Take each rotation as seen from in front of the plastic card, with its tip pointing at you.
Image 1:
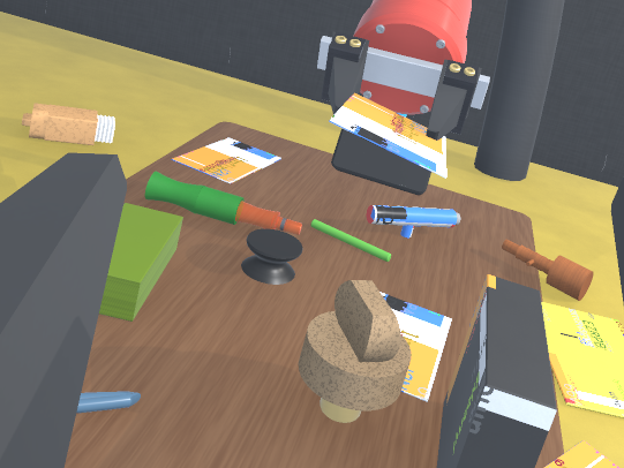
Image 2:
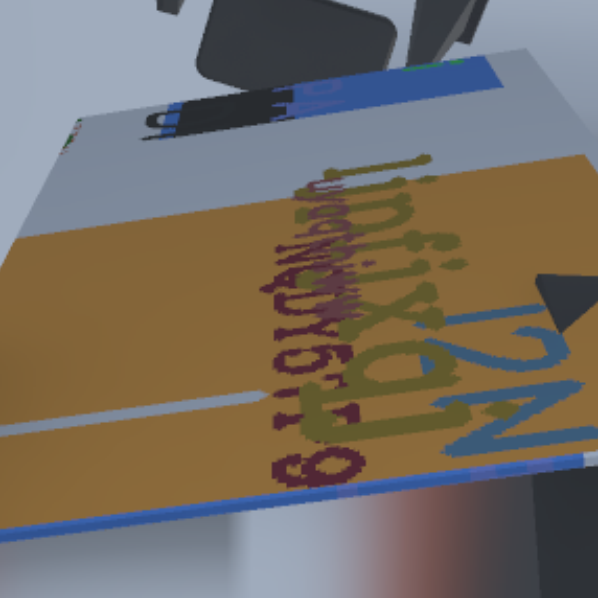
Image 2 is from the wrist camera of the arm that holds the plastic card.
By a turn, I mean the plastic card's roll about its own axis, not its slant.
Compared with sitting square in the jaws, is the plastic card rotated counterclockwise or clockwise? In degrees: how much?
12 deg clockwise

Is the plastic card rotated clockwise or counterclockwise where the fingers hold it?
clockwise
